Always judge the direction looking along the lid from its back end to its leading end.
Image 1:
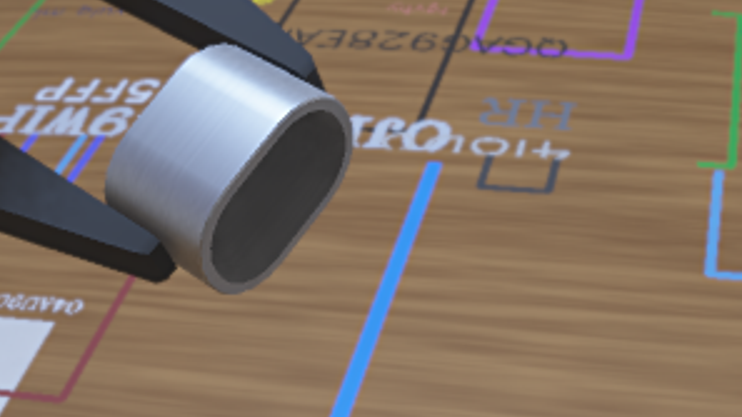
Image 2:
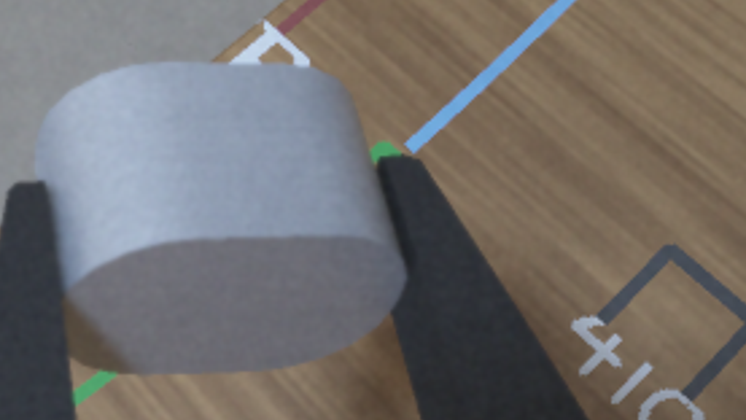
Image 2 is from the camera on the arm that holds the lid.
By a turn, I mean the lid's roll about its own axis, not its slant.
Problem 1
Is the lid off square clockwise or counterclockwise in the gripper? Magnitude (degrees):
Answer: Clockwise, 6°
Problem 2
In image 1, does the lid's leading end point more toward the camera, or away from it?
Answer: Toward
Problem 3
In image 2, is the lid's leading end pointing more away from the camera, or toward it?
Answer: Away
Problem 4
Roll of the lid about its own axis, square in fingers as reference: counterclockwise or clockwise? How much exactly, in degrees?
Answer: Clockwise, 6°
